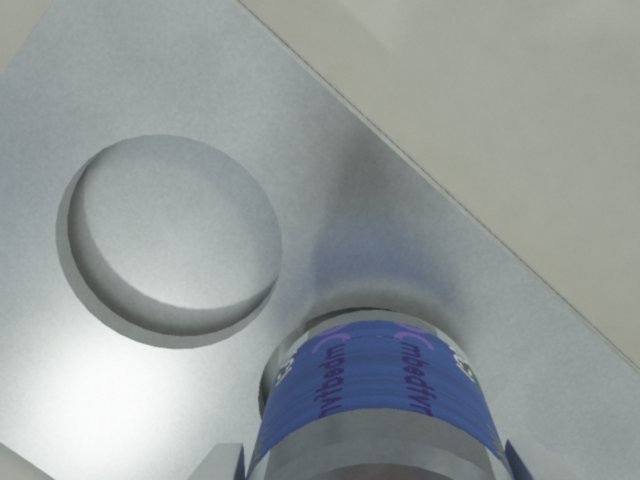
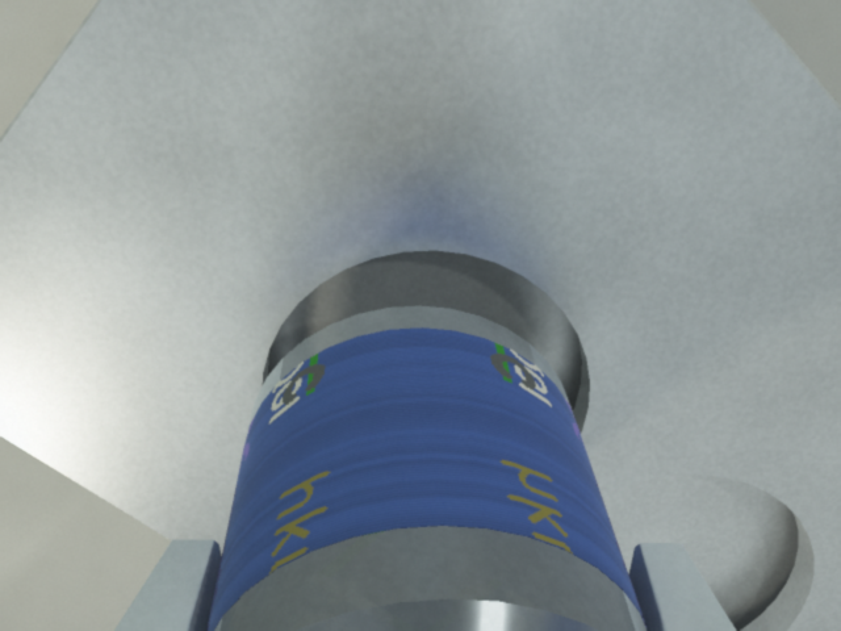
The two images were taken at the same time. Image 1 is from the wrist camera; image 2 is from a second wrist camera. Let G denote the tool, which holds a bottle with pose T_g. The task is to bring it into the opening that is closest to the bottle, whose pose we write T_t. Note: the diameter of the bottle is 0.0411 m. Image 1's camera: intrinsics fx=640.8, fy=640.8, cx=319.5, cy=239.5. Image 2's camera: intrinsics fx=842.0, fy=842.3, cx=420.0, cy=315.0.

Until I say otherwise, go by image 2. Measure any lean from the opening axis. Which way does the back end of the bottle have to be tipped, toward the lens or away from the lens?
Toward the lens

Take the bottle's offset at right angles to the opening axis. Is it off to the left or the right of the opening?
left

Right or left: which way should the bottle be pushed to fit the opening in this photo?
It should be pushed to the right.

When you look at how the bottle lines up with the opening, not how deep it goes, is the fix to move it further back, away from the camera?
No

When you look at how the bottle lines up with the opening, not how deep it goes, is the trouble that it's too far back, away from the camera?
Yes

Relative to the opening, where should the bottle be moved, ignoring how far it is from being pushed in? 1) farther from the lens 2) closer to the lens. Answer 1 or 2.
2

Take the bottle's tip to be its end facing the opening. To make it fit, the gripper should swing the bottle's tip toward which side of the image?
Right

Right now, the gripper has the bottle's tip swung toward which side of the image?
Left
